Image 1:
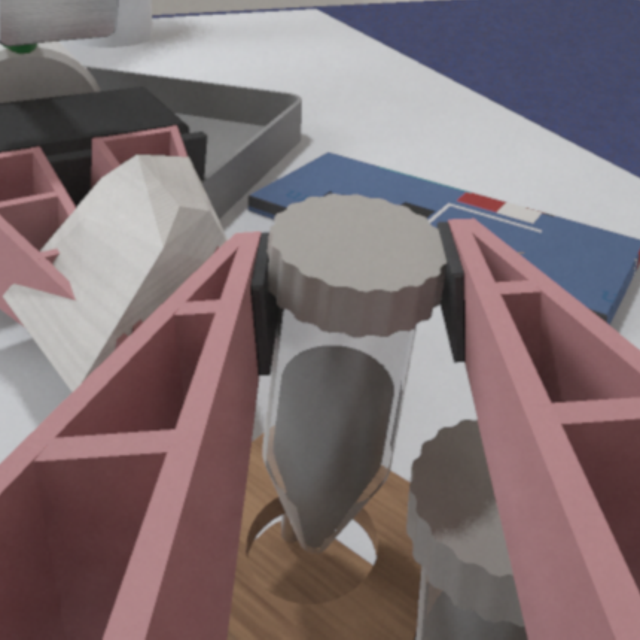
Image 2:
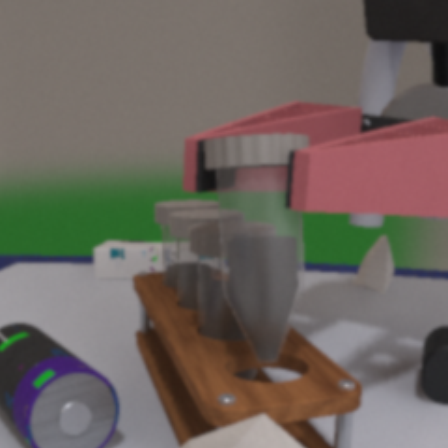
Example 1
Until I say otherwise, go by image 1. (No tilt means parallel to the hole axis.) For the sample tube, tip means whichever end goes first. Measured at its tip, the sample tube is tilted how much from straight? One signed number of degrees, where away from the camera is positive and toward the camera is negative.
+2°
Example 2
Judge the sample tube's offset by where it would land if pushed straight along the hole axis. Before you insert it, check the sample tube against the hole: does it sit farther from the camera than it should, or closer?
Closer
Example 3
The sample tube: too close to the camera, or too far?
Too close
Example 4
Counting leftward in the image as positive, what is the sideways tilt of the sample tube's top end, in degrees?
-5°
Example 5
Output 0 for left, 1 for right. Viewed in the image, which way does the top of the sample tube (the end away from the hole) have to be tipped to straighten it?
0
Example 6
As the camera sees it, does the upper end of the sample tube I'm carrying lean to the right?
Yes
